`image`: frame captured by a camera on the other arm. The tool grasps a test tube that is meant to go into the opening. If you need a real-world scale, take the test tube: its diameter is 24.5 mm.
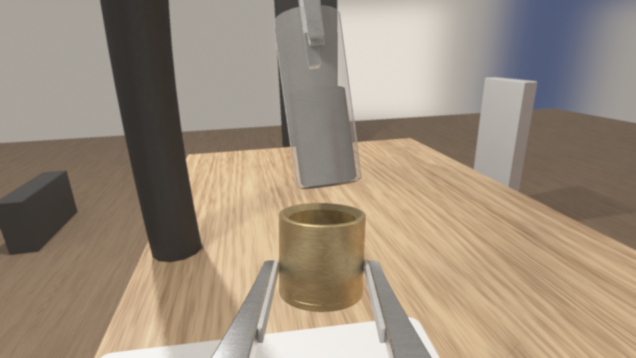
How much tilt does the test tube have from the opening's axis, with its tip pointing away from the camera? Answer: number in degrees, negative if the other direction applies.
-8
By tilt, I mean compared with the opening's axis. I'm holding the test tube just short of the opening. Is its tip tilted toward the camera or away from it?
Toward the camera.
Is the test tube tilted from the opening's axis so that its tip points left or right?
right
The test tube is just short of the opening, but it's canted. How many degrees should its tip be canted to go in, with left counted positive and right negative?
+9°
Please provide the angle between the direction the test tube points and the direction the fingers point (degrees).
0°
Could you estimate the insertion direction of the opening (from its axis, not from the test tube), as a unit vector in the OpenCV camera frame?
[-0.02, 0.98, 0.18]
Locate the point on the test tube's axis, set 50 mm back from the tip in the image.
[310, 48]
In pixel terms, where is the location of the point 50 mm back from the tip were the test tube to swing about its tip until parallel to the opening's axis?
[332, 42]
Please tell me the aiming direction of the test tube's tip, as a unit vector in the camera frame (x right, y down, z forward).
[0.14, 0.99, 0.04]
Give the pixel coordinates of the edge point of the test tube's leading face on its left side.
[299, 188]
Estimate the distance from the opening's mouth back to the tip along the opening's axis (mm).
10.5 mm
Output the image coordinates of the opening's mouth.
[322, 212]
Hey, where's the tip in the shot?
[329, 184]
